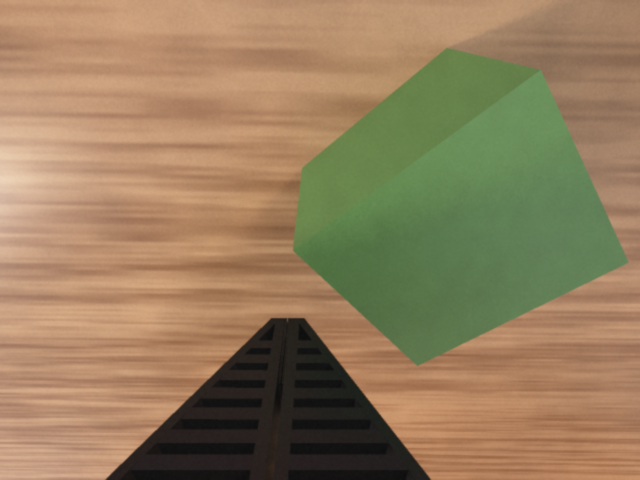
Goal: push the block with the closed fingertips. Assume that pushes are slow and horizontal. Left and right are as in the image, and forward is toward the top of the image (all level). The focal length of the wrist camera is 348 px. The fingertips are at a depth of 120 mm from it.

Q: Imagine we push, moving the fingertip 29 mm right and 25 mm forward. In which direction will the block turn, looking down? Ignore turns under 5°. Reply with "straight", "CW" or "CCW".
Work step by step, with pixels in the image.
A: The push goes from (288, 333) to (379, 276).
In the image, it goes mostly right.
The center of mass is at (432, 205). Projected to the push's height, it's at (448, 232).
The push's line passes through the center of mass.
Pushing right, through the center of mass, slides it with almost no turn.
Answer: straight

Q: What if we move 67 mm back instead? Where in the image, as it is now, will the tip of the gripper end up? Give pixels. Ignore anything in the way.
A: (296, 437)

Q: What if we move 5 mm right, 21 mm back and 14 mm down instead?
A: (304, 342)

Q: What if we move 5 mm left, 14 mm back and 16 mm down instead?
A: (282, 326)

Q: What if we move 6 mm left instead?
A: (272, 333)

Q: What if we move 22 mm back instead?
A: (291, 375)

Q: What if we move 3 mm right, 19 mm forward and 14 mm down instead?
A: (297, 266)
